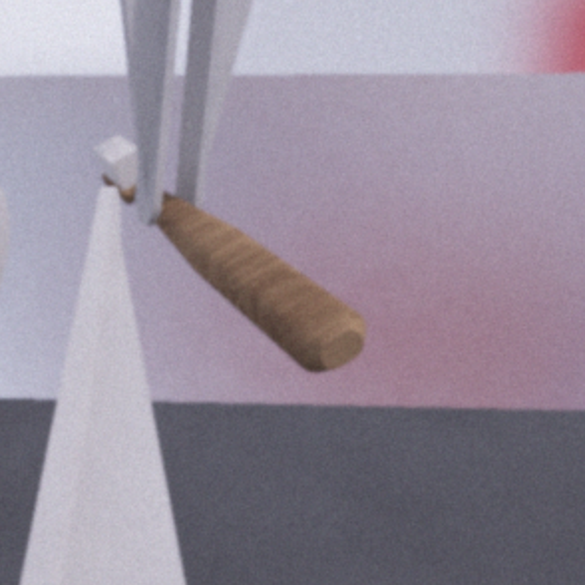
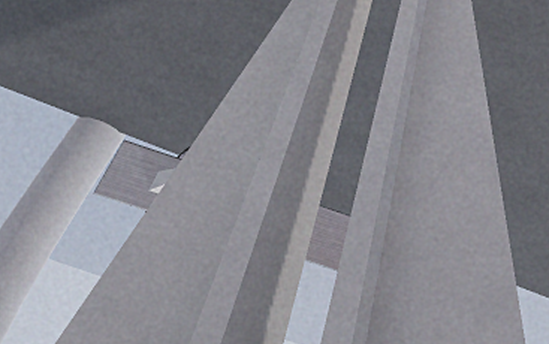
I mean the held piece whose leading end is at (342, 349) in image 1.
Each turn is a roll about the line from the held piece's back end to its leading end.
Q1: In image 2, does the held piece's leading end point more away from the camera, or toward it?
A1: Away

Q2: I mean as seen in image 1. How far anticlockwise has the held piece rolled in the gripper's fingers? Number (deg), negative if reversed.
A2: 30

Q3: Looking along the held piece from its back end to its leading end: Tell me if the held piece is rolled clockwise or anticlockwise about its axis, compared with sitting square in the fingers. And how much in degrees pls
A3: Clockwise, 30 degrees

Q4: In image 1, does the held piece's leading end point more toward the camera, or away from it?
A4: Toward

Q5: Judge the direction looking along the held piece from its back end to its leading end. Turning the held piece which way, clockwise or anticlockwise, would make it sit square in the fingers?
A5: Anticlockwise

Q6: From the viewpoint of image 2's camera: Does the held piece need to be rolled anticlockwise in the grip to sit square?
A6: Yes
